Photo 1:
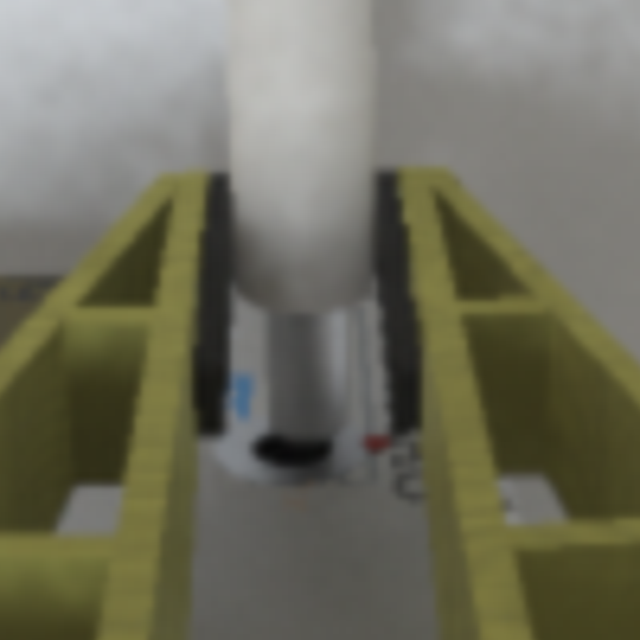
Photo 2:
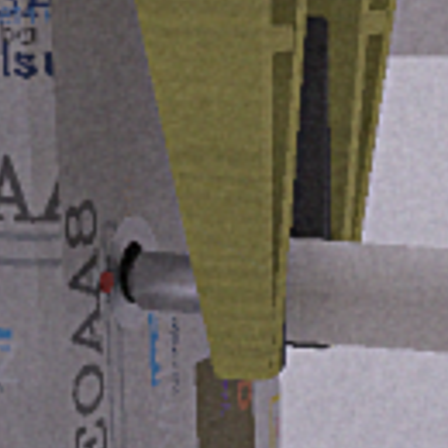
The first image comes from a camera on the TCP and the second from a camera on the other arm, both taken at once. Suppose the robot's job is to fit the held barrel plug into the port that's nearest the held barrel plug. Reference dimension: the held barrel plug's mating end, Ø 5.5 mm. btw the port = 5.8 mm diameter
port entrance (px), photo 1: (292, 448)
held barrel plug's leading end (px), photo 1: (308, 431)
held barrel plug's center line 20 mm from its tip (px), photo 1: (302, 159)
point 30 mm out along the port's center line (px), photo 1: (281, 31)
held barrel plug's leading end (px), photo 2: (137, 279)
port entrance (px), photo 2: (132, 272)
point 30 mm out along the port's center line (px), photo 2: (435, 292)
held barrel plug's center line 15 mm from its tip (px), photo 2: (286, 289)
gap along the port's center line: 1.0 mm
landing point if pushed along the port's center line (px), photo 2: (127, 279)
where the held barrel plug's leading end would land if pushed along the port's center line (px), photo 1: (309, 444)

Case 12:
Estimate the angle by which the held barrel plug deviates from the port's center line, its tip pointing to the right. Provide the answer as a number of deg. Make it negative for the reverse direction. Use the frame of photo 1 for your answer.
0

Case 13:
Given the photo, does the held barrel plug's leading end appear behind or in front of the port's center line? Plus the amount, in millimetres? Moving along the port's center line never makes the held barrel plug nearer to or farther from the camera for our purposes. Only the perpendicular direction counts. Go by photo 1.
0.5 mm behind

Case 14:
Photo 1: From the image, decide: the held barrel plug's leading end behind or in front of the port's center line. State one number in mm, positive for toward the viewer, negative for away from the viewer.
-0.5

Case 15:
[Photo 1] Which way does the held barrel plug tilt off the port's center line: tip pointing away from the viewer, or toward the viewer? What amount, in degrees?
0°
